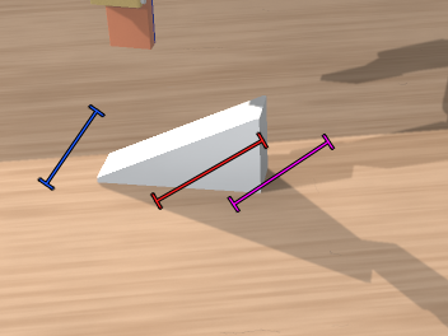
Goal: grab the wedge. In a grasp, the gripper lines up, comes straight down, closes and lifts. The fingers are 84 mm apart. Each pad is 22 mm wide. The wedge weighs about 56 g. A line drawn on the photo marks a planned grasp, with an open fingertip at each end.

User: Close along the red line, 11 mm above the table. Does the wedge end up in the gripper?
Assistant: Yes.
